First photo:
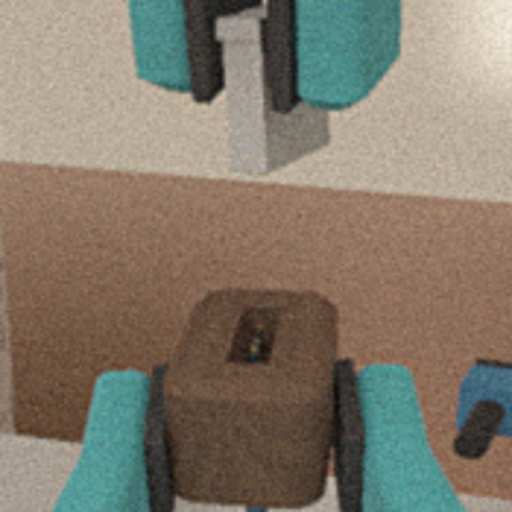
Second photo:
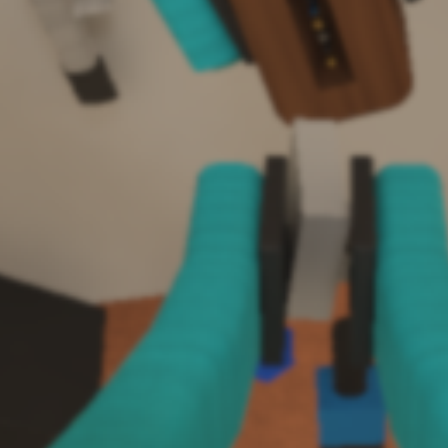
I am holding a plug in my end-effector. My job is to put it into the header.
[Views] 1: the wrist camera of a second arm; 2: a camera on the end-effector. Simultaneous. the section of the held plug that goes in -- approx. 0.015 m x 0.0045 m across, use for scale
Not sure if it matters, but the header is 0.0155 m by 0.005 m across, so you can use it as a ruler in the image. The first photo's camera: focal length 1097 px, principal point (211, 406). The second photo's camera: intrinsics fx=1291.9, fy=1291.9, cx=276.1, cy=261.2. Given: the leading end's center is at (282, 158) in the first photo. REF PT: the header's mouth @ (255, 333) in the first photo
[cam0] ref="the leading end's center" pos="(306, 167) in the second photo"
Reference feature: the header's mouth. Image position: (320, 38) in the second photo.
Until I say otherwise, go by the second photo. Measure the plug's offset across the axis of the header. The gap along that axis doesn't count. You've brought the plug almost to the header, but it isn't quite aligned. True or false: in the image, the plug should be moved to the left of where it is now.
False
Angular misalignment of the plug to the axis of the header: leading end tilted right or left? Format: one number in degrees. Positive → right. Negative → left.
-3
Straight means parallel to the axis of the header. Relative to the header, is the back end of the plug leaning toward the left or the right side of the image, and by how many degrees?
Toward the right side, 3 degrees
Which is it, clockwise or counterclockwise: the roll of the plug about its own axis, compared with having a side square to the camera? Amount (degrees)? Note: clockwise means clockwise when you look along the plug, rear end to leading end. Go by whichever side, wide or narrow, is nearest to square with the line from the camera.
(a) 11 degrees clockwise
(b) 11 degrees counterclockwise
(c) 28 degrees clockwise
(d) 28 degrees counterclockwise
a
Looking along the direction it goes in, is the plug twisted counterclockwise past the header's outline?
No.
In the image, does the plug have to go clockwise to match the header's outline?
No.
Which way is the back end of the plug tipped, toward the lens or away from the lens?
Away from the lens
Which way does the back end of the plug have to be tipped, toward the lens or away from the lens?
Toward the lens
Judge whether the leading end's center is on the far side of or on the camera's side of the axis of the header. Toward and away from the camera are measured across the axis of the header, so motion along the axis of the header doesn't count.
Far side
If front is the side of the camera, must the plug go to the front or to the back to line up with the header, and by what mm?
To the front, 3.6 mm.
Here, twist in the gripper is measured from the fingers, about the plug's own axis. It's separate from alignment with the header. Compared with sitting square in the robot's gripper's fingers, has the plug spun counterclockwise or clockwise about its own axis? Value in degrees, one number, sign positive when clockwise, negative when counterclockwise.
7
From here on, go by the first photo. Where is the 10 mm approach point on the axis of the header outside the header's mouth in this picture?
(253, 256)
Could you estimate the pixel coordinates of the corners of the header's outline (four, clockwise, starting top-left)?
(243, 306), (282, 307), (268, 364), (225, 362)
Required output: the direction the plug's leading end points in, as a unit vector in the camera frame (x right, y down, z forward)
[0.06, 0.90, 0.43]
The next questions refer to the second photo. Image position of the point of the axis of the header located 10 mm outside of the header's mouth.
(322, 86)
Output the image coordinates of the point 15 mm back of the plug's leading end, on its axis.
(316, 263)
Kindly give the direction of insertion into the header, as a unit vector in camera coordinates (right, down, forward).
[0.00, -0.69, 0.72]
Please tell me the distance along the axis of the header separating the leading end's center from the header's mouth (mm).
20.7 mm
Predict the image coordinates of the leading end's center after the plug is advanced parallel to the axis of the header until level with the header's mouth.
(303, 62)
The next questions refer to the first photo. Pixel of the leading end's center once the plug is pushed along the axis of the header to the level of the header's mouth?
(283, 324)
